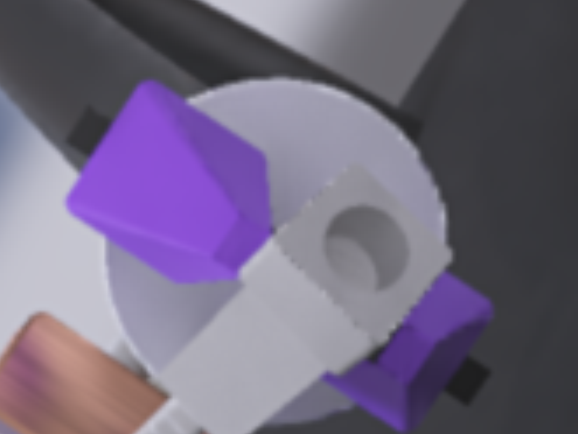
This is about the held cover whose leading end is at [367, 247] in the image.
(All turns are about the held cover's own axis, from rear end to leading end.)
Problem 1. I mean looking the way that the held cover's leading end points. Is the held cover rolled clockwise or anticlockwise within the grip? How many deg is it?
Anticlockwise, 16°
